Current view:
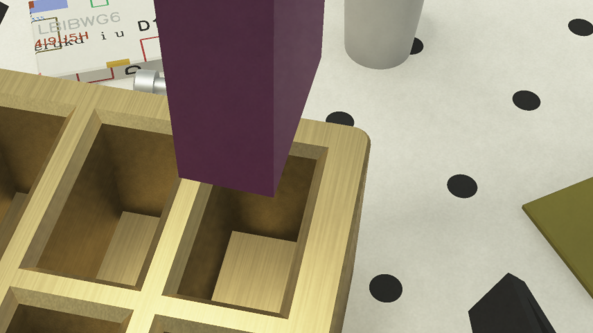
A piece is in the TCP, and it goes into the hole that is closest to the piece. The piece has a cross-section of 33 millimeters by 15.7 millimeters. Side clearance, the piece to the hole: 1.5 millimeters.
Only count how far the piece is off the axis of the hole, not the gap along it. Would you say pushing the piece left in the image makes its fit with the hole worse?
No

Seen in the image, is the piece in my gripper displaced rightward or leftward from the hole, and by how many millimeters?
Rightward, 1 mm

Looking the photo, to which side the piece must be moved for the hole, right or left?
Left

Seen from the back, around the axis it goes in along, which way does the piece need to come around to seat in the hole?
Counterclockwise

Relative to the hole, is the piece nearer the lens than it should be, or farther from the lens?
Farther

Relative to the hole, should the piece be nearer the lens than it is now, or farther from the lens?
Nearer

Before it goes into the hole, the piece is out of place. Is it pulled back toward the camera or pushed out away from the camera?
Pushed out
